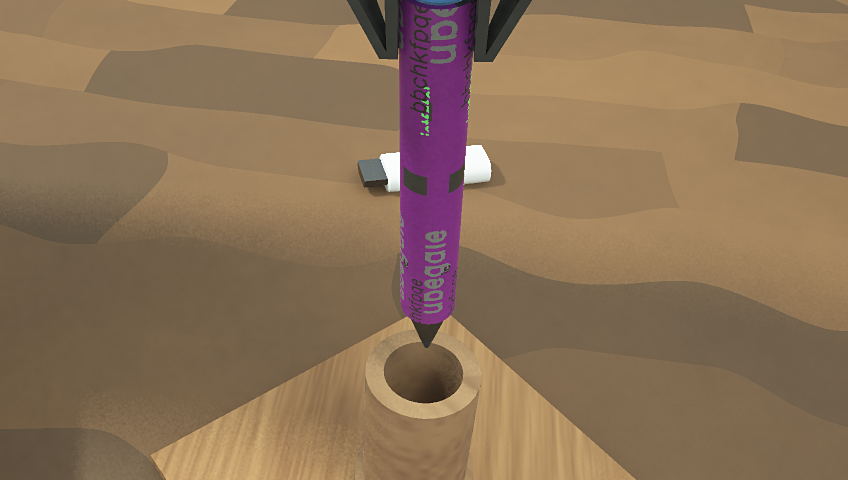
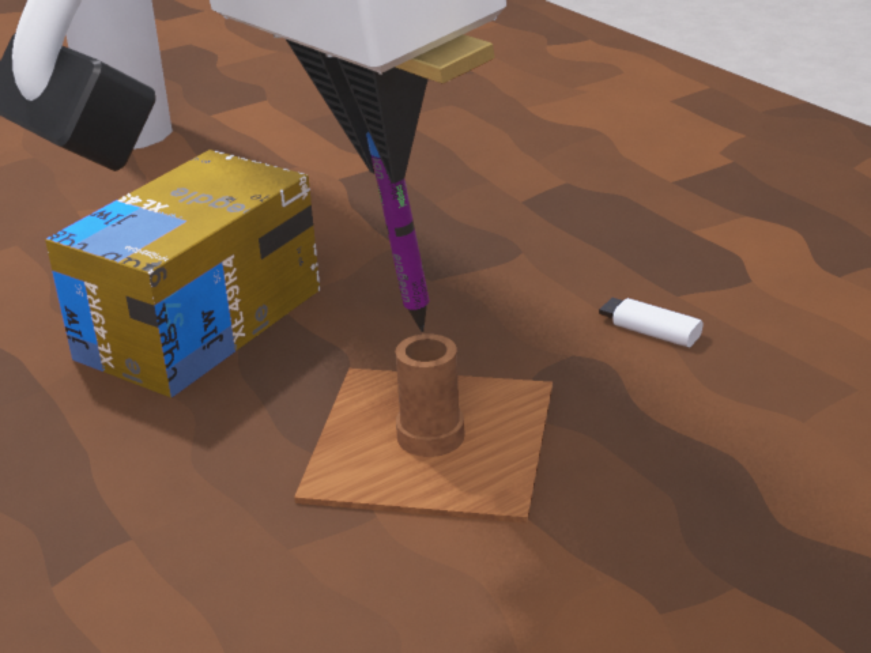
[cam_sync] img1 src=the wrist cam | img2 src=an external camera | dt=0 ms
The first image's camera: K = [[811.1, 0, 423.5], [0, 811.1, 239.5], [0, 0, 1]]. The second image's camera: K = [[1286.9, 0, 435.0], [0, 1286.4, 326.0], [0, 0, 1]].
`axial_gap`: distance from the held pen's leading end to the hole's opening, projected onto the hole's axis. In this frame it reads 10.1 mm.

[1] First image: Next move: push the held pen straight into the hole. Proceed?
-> No. Swing the held pen's top 2 degrees to the right and 7 degrees further from the camera, pivoting on its leading end. Then slide it straight in.
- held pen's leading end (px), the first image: [426, 345]
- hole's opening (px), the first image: [423, 371]
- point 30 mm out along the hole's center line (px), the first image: [432, 273]
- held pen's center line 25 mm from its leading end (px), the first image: [429, 270]
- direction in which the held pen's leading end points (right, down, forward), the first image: [-0.02, 0.68, 0.73]
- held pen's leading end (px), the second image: [422, 331]
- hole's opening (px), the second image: [426, 350]
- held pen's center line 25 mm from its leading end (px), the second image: [412, 282]
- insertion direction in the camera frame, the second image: [0.04, 0.85, 0.53]
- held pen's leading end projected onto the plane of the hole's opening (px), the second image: [423, 351]
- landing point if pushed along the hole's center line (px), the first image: [423, 376]
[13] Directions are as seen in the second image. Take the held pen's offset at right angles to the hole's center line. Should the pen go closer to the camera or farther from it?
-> Farther
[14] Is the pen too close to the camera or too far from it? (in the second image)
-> Too close
